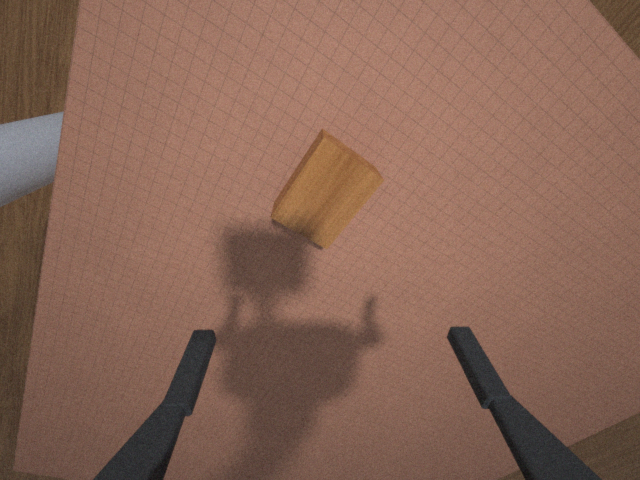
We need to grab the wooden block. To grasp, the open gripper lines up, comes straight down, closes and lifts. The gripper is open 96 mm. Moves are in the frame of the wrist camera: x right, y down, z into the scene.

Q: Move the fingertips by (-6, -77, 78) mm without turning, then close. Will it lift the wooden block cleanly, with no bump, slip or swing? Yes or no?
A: Yes
